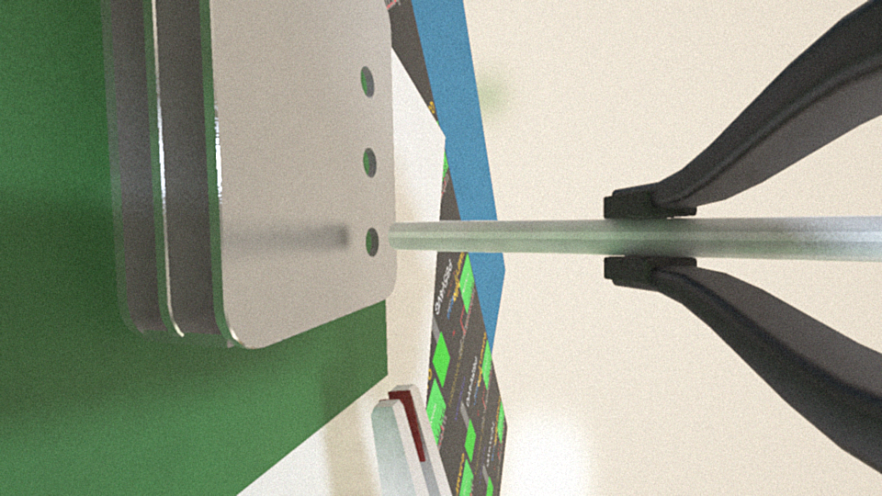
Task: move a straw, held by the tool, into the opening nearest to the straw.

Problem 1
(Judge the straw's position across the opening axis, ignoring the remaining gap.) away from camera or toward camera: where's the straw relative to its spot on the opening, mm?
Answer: toward camera, 1.8 mm
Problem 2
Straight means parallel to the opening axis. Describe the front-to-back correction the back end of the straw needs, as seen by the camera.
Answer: Leaning away from the camera
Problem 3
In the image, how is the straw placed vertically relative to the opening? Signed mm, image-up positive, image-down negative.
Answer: +2.2 mm
